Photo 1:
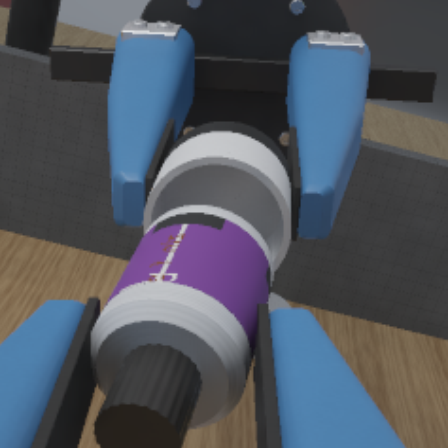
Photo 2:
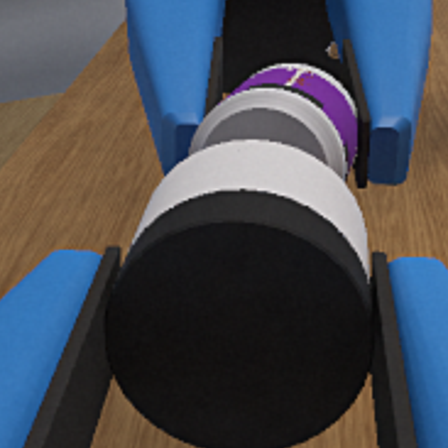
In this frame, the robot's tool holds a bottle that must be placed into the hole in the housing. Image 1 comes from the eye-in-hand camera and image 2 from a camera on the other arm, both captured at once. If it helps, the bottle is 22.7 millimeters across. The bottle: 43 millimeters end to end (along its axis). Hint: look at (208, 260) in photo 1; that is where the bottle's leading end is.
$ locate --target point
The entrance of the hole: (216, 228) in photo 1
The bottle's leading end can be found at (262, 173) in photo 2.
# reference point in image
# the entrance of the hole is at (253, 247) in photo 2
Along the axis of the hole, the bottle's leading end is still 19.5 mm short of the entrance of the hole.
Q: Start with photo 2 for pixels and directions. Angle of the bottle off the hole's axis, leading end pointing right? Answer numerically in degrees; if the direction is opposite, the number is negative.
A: -7.4
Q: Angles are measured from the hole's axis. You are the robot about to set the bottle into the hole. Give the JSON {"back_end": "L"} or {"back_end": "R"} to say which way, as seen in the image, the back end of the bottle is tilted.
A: {"back_end": "R"}
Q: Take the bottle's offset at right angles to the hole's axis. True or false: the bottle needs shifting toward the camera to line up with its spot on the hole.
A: False
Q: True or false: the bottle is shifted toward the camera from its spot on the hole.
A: True
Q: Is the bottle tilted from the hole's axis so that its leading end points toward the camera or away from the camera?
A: Toward
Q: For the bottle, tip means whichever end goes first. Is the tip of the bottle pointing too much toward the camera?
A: Yes
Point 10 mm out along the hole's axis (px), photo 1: (212, 250)
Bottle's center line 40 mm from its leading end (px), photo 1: (143, 422)
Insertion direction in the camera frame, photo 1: [0.07, -0.44, 0.90]
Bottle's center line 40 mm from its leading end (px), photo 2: (301, 118)
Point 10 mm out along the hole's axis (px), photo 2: (258, 216)
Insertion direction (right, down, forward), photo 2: [-0.04, 0.39, -0.92]
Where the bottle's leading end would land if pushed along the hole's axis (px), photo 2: (253, 228)
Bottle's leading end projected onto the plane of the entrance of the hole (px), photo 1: (217, 215)
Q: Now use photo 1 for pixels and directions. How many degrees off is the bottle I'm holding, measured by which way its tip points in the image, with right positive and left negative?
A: 5.5°
